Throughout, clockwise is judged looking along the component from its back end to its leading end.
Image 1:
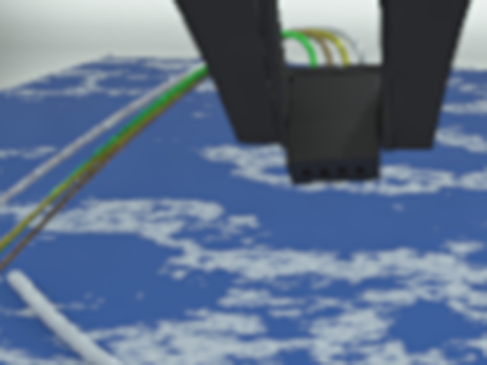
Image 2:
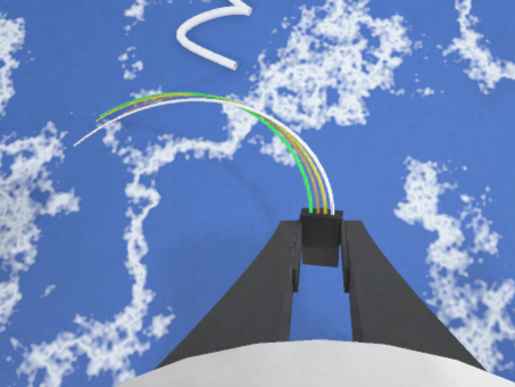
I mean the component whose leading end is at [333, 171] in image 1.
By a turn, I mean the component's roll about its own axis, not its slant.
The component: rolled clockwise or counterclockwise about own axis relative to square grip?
clockwise
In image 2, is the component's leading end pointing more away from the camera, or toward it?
away
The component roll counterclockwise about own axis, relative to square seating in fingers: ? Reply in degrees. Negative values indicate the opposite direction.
-6.9
